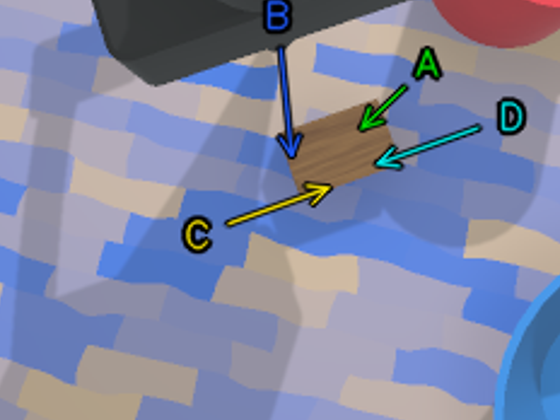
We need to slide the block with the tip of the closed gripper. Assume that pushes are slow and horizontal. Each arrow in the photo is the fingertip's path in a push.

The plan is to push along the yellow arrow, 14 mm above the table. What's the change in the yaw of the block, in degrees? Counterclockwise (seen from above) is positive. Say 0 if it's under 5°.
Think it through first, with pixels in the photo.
The push goes from (228, 223) to (327, 188).
In the photo, it goes mostly right.
The center of mass is at (338, 149).
The push's line passes below the center of mass.
Pushing right, below the center of mass, turns it counterclockwise.
Answer: 15
